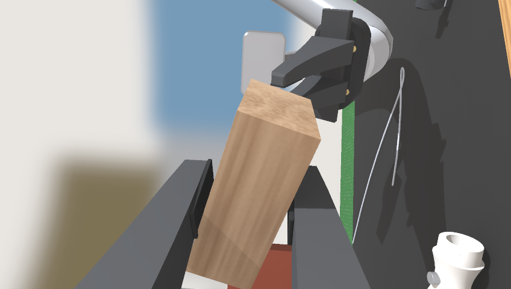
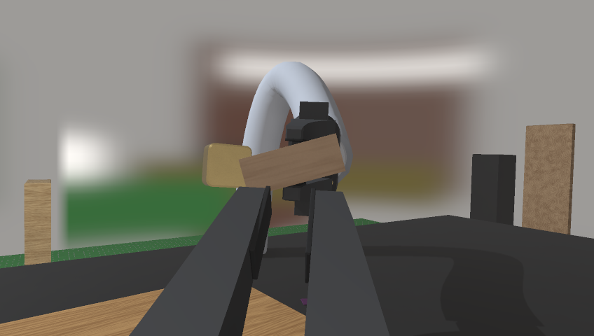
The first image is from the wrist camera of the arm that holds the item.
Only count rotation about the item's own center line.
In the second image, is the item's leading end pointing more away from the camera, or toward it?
toward

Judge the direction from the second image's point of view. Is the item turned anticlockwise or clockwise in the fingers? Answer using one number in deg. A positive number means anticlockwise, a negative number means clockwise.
+18

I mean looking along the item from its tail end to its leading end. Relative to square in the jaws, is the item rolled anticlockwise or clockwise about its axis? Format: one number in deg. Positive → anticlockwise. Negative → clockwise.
-18
